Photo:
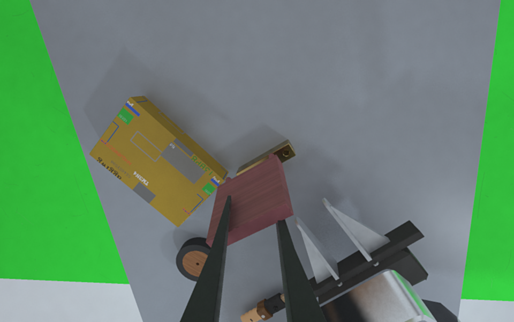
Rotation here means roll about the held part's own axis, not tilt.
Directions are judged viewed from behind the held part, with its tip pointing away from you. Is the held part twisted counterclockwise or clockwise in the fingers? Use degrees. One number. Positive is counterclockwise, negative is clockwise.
+32
